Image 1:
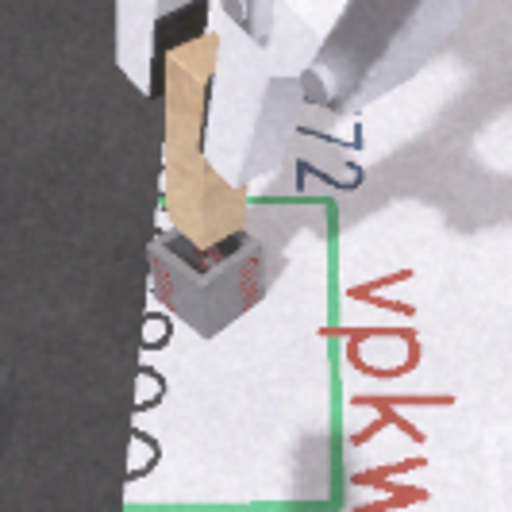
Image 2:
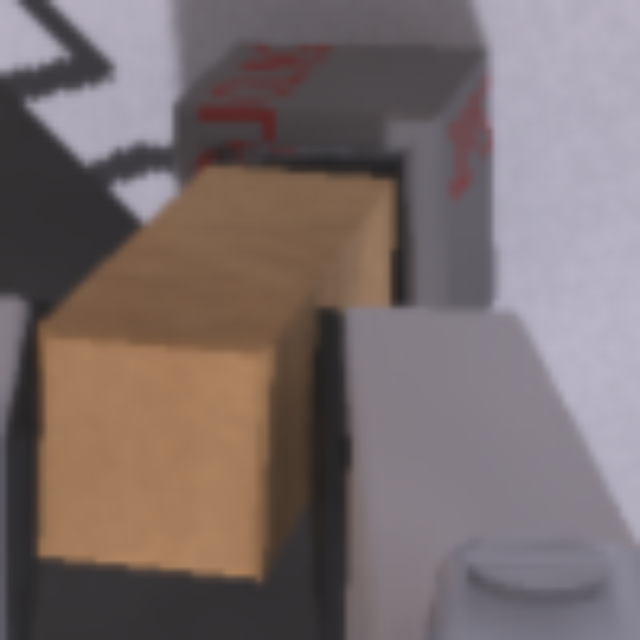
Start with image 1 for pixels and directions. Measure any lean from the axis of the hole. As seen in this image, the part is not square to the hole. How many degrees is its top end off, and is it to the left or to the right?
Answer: 5 degrees, to the right

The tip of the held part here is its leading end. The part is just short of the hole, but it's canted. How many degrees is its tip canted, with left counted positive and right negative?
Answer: +5°

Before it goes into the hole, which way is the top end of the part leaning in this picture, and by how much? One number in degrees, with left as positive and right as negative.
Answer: -5°

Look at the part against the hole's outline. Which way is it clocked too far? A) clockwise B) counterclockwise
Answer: A

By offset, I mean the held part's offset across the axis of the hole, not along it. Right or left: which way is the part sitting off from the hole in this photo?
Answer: right
